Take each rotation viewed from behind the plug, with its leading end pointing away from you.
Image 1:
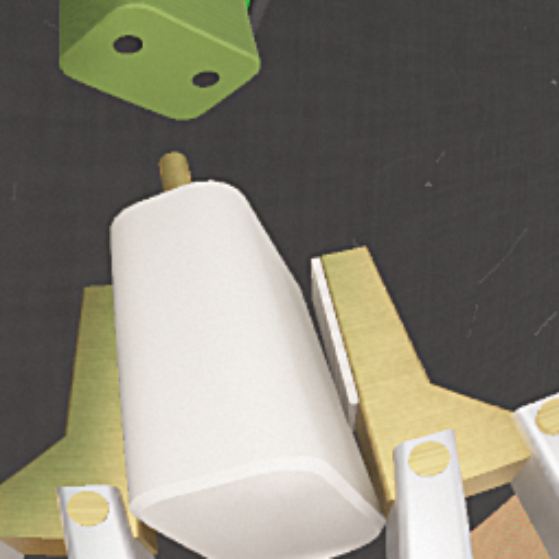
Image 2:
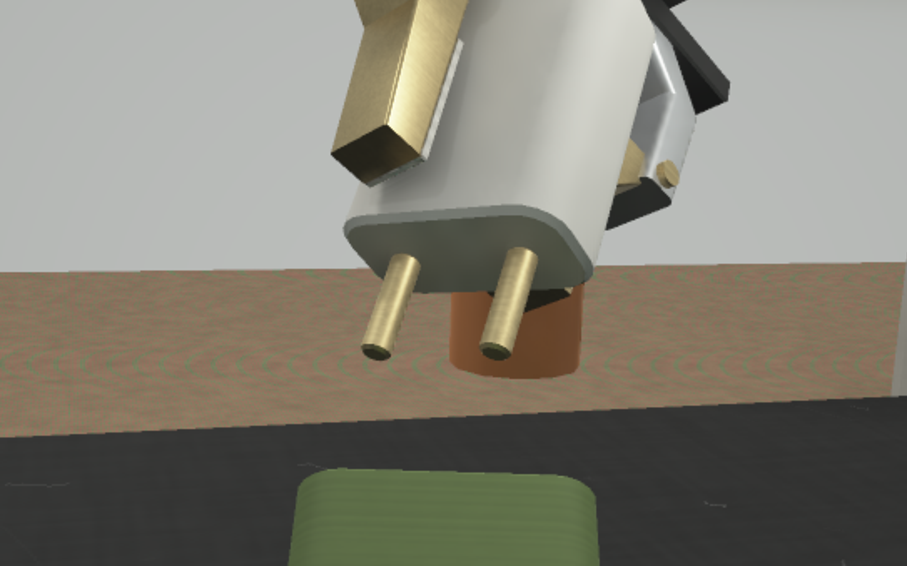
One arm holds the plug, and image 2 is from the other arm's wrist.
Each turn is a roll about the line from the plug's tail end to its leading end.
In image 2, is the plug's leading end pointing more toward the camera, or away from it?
Toward

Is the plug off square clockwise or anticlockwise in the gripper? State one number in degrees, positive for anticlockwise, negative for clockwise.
16.1
